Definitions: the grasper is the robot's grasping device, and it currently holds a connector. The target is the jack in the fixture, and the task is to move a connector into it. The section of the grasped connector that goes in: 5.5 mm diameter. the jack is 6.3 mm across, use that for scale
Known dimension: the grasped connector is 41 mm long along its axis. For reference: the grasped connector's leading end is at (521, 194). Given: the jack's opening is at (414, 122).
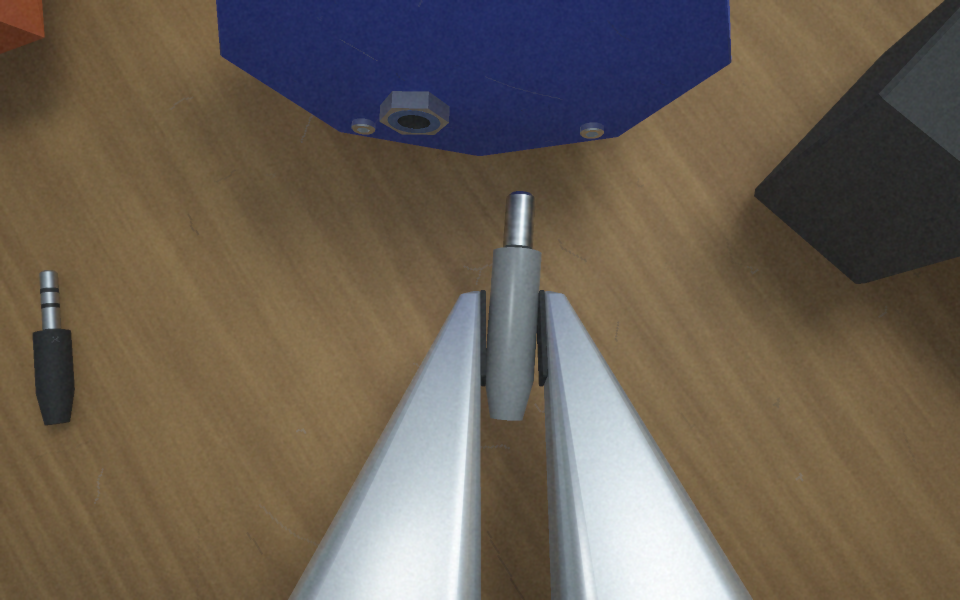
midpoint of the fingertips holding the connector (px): (511, 297)
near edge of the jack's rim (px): (412, 114)
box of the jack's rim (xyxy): [397, 114, 430, 128]
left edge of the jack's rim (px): (397, 121)
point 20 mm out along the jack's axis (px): (409, 223)
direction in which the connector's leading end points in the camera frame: [0.07, -0.99, 0.11]
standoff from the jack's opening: 14 mm
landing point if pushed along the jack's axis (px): (522, 122)
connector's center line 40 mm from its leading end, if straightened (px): (516, 413)
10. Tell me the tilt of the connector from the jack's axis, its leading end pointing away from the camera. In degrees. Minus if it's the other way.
-2
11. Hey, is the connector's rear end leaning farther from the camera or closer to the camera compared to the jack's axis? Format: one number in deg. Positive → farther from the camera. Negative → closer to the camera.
2
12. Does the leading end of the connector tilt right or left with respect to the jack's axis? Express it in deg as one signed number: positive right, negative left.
2
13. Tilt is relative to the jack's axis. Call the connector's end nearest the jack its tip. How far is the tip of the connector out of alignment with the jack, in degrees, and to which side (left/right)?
2 degrees, right
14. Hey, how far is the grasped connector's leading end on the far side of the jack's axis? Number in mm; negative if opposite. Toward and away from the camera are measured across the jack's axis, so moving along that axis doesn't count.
-2
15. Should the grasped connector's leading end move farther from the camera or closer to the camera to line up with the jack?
farther
